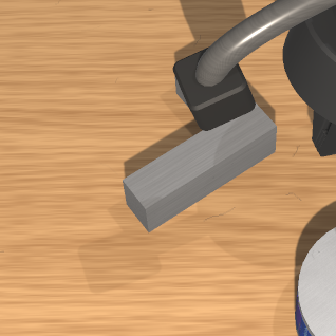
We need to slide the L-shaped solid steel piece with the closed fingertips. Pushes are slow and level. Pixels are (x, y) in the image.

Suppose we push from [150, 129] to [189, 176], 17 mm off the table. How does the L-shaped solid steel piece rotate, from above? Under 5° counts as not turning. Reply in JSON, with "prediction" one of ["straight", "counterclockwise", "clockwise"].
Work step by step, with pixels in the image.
In the image, it goes mostly down.
The center of mass is at [205, 141].
The push's line passes left of the center of mass.
Pushing down, left of the center of mass, turns it counterclockwise.
Answer: {"prediction": "counterclockwise"}
